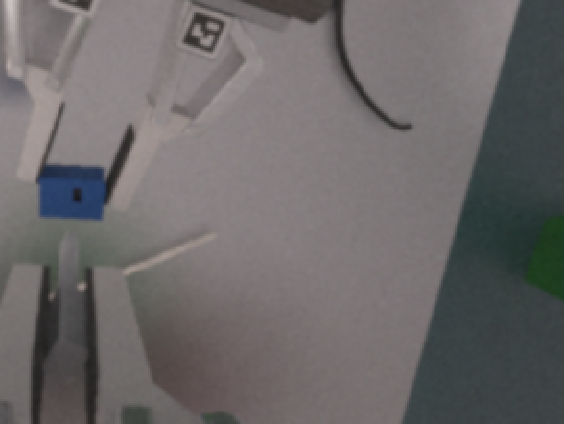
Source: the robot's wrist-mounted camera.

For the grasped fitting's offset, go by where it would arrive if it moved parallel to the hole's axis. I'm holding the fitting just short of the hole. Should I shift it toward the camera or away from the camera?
I should shift it away from the camera.
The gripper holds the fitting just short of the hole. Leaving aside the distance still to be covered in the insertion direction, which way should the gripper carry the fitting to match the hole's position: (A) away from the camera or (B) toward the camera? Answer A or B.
A
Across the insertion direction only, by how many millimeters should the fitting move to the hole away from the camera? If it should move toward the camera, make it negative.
+2 mm
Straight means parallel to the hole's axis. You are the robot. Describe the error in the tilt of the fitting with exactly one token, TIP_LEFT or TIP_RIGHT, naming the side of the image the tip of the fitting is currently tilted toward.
TIP_LEFT
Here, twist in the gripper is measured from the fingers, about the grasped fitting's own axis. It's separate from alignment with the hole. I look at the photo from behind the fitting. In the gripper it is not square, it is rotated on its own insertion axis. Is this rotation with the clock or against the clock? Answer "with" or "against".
with
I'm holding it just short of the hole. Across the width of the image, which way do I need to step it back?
To the right.
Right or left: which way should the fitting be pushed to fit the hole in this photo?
It should be pushed to the right.
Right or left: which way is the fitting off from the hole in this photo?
It's off to the left.
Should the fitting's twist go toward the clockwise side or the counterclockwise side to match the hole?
counterclockwise
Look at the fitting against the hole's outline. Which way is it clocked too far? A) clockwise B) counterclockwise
A
